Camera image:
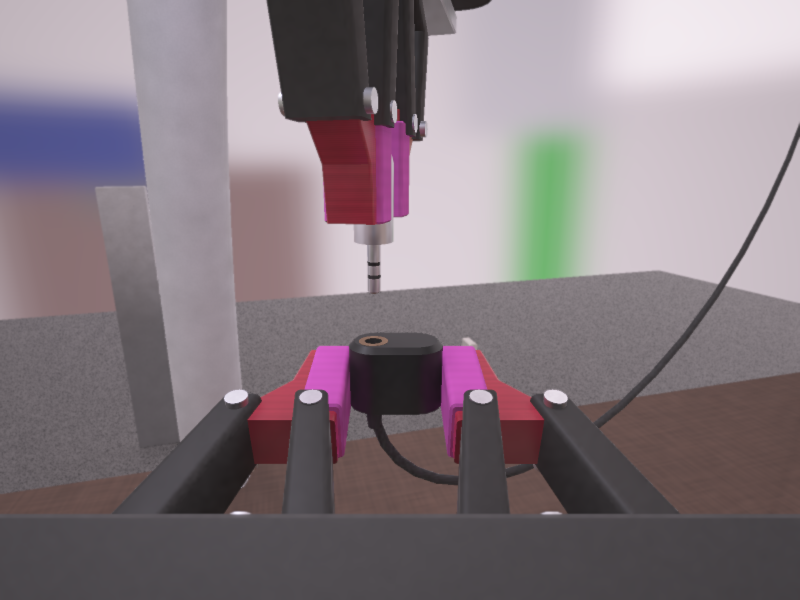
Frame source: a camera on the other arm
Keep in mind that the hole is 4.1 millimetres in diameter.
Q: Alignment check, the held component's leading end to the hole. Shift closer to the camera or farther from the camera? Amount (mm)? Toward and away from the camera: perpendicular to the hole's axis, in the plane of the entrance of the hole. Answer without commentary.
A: 18.7 mm closer
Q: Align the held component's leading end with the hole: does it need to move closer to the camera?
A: yes
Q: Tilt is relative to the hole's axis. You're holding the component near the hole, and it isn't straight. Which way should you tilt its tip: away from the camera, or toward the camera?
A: toward
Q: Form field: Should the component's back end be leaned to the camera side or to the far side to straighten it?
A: The back end should be leaned 4° to the far side.
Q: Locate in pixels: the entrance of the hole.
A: (373, 341)
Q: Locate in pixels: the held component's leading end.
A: (374, 292)
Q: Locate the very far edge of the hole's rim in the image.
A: (373, 338)
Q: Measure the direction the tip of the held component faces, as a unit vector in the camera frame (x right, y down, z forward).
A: [-0.01, 0.95, 0.31]
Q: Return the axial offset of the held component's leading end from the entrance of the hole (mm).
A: 7.1
